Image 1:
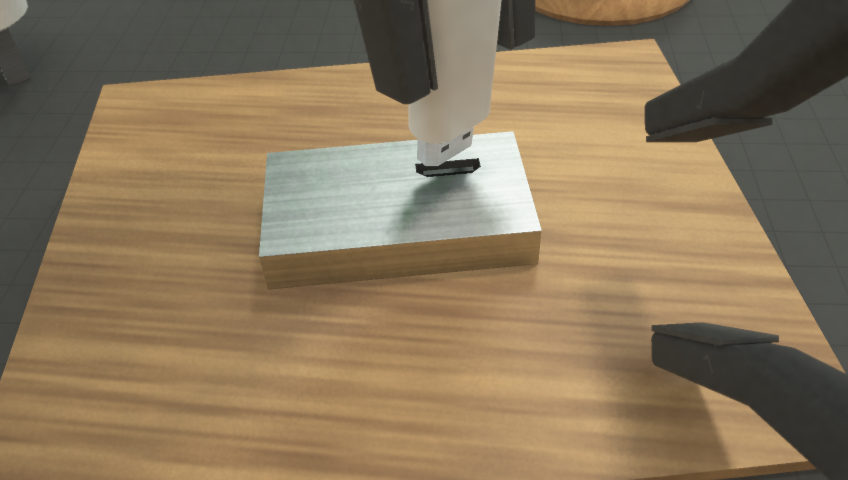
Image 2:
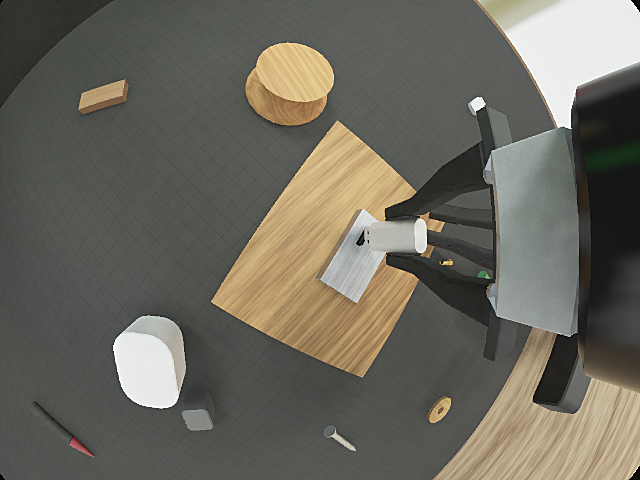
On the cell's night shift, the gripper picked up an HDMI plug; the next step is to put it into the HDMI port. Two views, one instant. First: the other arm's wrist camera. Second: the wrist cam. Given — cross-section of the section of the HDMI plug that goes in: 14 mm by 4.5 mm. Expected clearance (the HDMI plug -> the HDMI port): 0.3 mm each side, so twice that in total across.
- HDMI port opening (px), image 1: (448, 168)
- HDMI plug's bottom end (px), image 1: (448, 151)
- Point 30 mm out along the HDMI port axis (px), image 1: (445, 50)
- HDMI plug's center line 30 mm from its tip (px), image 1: (454, 34)
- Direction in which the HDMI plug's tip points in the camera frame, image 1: [-0.02, 0.65, 0.76]
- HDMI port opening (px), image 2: (363, 237)
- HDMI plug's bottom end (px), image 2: (367, 237)
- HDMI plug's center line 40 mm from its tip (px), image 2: (409, 236)
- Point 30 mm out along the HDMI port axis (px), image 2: (388, 236)
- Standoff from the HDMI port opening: 4.9 mm
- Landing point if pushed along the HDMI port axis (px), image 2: (363, 237)
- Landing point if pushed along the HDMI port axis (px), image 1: (448, 168)

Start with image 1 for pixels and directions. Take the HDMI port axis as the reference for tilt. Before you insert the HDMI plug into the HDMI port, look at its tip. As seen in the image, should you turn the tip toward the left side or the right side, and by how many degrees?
The right side, 3 degrees

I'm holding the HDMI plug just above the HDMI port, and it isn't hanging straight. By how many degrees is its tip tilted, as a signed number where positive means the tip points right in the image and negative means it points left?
-3°

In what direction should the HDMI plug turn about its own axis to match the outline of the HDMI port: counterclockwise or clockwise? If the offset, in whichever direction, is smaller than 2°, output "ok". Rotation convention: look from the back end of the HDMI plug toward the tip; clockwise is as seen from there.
Clockwise

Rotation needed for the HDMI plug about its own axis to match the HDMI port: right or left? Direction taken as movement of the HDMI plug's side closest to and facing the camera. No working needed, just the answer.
Left

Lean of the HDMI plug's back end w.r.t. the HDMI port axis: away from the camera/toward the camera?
Toward

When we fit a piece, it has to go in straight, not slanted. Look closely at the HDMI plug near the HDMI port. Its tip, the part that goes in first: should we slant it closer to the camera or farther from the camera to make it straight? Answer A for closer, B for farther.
A

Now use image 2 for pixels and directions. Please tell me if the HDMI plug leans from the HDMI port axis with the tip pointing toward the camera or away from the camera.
Toward

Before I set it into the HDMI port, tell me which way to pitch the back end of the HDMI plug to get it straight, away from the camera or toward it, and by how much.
Toward the camera by 5°
